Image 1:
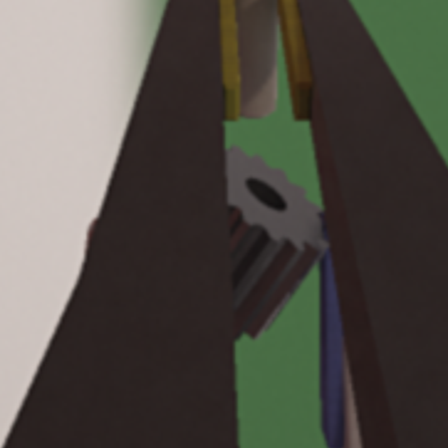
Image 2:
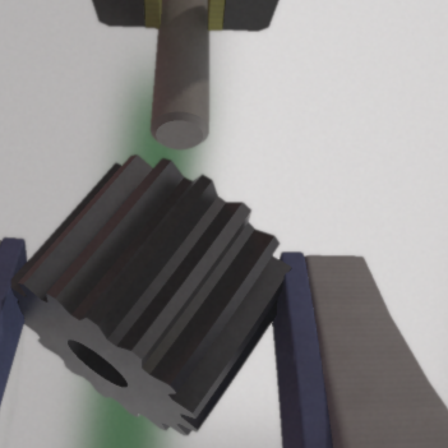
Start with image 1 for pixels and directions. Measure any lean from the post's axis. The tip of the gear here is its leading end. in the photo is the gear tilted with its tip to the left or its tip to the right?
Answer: right
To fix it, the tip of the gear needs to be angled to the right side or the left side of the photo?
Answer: It needs to be angled to the left side.
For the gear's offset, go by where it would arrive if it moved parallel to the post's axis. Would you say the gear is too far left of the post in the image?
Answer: No
